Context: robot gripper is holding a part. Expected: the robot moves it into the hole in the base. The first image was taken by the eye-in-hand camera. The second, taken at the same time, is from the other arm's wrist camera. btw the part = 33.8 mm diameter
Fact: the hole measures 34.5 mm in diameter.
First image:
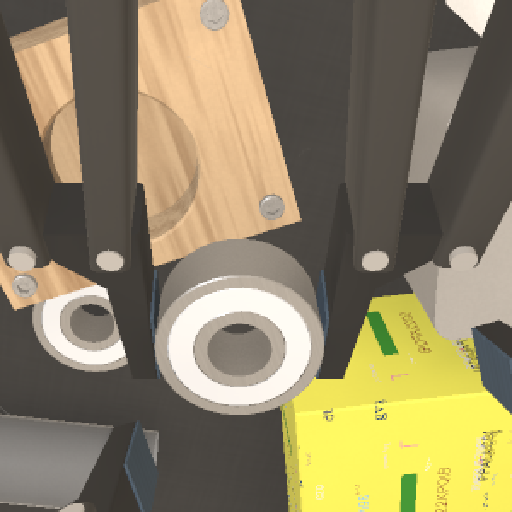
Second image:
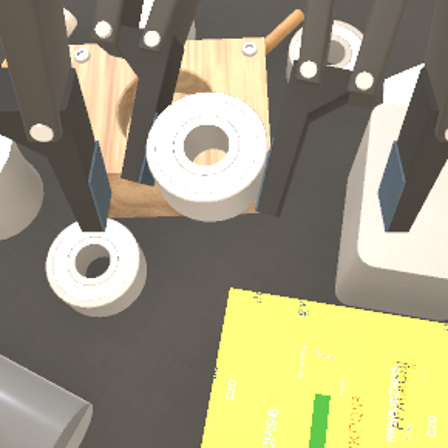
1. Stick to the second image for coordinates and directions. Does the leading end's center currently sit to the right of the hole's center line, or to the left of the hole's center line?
right
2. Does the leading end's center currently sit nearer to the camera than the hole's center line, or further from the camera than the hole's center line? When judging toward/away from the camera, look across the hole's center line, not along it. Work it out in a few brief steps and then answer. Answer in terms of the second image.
The second image: leading end at (212, 168), hole at (167, 109)
The first image: leading end at (238, 309), hole at (119, 172)
Let g be the gap along the axis, d the offset away from the second image's camera, and s the offset to the right in the second image
s ≈ 10.6 mm
In the second image it looks -19.7 mm out along the axis: 0.53 g + 0.84 d - 0.04 s = -19.7
In the first image it looks 21.0 mm out along the axis: 0.33 g - 0.67 d - 0.67 s = 21.0
Solving: g = 16.9 mm, d = -33.6 mm
Final answer: nearer
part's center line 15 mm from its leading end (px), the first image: (239, 348)
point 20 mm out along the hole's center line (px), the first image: (111, 206)
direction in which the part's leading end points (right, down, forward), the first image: [0.00, -0.56, 0.83]
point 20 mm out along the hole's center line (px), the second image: (159, 76)
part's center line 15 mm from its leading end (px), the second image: (206, 146)
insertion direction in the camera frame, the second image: [0.03, 0.39, 0.92]
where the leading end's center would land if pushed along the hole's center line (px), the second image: (215, 191)
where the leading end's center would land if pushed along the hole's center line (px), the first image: (233, 274)
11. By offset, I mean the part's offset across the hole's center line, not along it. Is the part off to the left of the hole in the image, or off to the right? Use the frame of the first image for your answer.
It's off to the right.
